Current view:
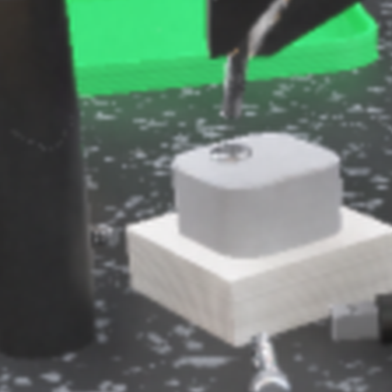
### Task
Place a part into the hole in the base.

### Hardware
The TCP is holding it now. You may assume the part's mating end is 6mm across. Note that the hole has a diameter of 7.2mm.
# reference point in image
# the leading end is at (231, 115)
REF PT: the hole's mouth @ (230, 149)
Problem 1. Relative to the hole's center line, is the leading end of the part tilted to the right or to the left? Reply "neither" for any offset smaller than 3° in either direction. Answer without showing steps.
Left

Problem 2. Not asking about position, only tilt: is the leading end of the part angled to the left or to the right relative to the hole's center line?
Left
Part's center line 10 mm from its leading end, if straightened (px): (228, 80)

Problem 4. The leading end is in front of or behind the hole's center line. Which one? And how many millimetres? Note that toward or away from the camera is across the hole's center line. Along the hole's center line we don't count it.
Unclear from this view: somewhere between 14.0 mm in front and 0.0 mm. A closer look or another angle would help.
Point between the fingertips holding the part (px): (237, 50)
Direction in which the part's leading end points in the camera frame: [-0.12, 0.95, 0.28]
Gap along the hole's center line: 10.6 mm
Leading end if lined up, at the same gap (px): (227, 112)
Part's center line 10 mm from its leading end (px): (235, 80)

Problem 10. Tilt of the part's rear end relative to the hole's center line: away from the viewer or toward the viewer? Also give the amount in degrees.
Can't tell exactly from this view: probably between 14° toward and 25° away. A closer look or another angle would help.
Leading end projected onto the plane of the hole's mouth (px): (233, 152)
